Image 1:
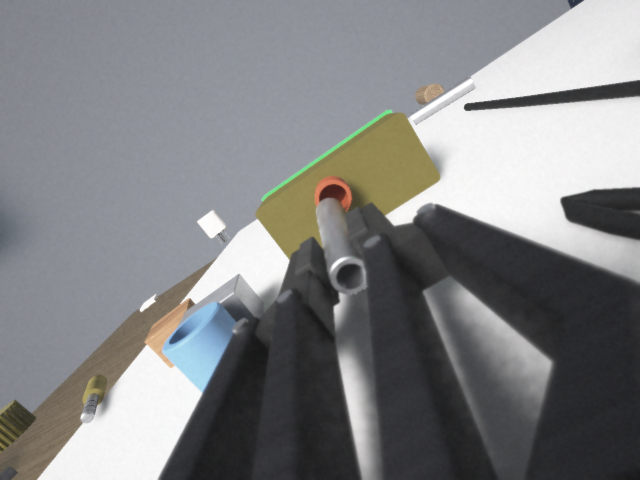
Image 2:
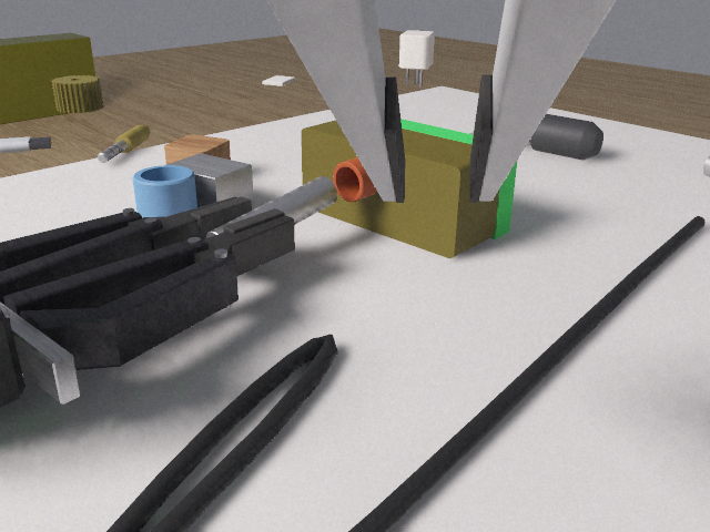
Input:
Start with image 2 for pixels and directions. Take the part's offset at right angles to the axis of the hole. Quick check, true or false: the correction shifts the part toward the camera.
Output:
True

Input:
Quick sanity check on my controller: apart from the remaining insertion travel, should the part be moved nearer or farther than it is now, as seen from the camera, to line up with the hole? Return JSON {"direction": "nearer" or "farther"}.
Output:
{"direction": "nearer"}

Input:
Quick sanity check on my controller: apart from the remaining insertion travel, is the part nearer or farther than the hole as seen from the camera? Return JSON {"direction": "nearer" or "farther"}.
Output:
{"direction": "farther"}

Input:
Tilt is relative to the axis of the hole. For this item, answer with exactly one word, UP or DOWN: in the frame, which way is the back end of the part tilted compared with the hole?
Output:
DOWN

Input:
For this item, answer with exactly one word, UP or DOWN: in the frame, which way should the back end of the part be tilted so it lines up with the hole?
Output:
UP
